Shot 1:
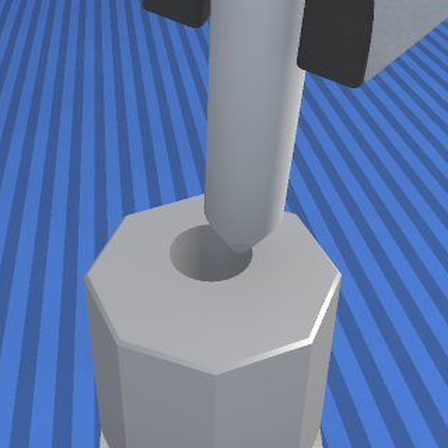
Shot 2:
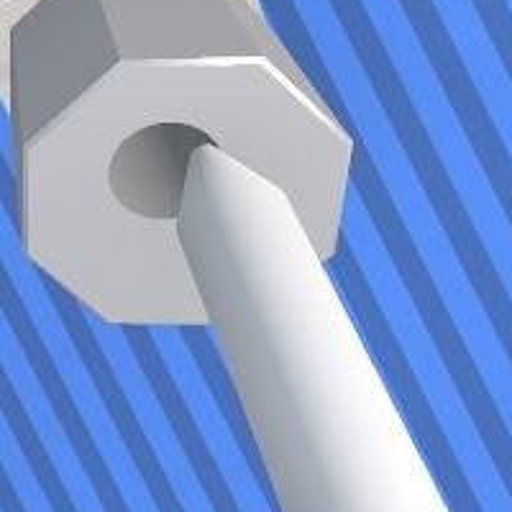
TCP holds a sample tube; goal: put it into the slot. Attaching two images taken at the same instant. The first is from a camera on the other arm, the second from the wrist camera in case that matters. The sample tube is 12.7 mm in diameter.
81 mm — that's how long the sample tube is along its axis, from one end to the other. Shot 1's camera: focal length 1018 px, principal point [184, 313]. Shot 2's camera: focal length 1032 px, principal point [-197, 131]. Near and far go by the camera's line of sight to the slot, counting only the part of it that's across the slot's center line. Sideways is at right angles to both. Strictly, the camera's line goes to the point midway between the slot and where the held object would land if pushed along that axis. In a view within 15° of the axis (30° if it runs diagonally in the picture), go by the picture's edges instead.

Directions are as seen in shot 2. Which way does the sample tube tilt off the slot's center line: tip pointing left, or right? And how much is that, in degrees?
Left, 0.8°
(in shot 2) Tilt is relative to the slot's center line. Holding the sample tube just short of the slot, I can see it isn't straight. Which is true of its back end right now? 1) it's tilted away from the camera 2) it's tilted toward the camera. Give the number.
1
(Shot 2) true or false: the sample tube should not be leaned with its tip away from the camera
false
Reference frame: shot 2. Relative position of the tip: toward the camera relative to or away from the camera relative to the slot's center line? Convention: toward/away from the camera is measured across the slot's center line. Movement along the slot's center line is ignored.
Toward
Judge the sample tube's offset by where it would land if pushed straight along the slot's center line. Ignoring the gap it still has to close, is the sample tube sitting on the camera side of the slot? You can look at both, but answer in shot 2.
Yes
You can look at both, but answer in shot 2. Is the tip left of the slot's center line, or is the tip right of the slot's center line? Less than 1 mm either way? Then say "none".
Right
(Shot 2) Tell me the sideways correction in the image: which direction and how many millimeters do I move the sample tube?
Left, 5.0 mm
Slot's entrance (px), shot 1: [210, 252]
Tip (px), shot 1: [240, 245]
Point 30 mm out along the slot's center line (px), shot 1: [212, 104]
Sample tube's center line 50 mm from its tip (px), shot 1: [260, 35]
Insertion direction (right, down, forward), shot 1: [0.01, 0.69, 0.73]
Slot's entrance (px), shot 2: [165, 172]
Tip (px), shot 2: [203, 154]
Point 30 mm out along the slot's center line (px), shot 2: [216, 314]
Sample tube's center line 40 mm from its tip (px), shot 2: [326, 430]
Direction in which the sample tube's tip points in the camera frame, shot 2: [0.00, -0.64, 0.77]
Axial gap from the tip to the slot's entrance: 0.6 mm
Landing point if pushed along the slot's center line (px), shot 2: [202, 152]
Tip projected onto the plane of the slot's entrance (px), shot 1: [240, 248]
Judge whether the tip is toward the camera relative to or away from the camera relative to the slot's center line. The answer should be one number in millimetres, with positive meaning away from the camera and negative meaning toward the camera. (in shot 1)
1.2
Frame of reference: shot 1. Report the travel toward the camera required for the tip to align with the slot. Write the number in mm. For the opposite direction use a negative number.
1.2
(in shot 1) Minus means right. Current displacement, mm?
-4.9 mm
